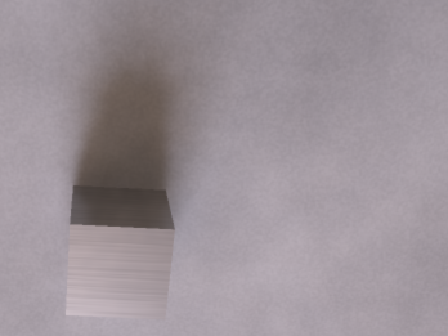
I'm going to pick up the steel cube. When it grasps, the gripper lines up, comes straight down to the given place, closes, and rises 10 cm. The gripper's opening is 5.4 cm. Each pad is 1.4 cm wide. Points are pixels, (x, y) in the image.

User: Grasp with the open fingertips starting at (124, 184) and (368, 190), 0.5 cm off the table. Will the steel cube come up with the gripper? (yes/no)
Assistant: no
